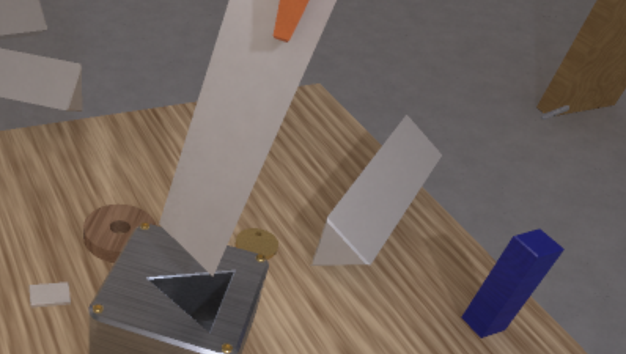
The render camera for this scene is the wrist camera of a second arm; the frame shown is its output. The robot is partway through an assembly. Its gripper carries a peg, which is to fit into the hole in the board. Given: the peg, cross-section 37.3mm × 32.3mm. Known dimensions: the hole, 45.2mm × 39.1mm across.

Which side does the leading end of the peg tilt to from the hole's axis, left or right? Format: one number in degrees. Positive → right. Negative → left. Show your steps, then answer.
Leading end at (201, 243)
50 mm back along its center line: (236, 156)
If it were straight, that would be at (216, 148)
The difference has a component of 20.3 px right
At about 2.5 px/mm, that's 20.3 / 2.5 = 8.1 mm
Its top leans asin(8.1 / 50) = 9° that way, so its leading end points left
=> -9
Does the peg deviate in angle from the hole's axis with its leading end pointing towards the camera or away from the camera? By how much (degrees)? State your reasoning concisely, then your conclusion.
If it were straight, the peg would be seen about 50° from end-on
It's seen about 47° from end-on
Its top leans 50 - 47 = 3° towards the camera, so its leading end points away from the camera
=> 3° away
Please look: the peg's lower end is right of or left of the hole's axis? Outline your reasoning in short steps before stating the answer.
Leading end at (201, 243), hole at (197, 292)
Gap along the axis ≈ 31.6 mm
Pushed straight in, it lands at (193, 291)
Its miss has a component of 3.9 px left
Scale that way ≈ 2.01 px/mm
Offset = 3.9 / 2.01 = 1.9 mm
=> Left
